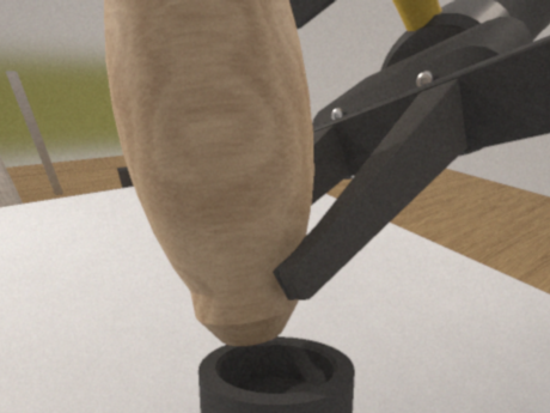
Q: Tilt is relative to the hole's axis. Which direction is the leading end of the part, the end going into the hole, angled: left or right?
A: right

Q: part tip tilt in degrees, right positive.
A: 8

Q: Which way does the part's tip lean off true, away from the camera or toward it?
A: Away

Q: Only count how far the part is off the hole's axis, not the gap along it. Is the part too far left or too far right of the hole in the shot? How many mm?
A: Left, 6.4 mm
